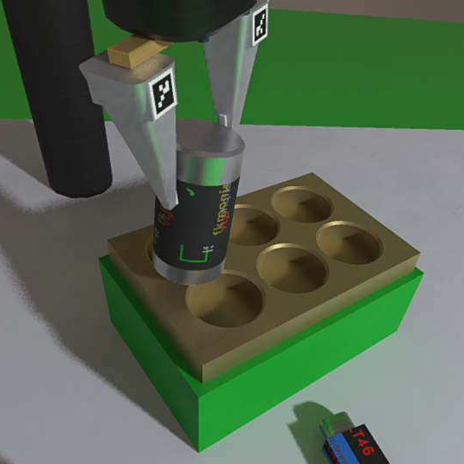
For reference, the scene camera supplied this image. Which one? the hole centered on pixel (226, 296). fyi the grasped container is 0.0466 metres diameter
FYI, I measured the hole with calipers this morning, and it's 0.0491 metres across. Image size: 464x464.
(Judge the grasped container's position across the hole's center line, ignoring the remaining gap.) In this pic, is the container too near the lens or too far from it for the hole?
Too far
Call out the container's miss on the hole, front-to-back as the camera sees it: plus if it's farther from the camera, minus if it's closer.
+18 mm
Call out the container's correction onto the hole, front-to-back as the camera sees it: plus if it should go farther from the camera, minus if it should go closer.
-18 mm
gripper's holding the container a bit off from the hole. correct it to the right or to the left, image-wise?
to the right
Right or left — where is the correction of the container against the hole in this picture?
Right
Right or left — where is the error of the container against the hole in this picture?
Left
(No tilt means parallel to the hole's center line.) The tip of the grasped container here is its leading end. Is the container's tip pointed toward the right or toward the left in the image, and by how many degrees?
Toward the left, 6°
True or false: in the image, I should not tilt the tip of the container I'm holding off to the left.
True
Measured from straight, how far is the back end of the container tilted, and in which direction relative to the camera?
5°, away from the camera
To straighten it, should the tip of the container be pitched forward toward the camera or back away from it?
The tip should be pitched back away from the camera.
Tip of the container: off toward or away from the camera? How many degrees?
Toward, 5°
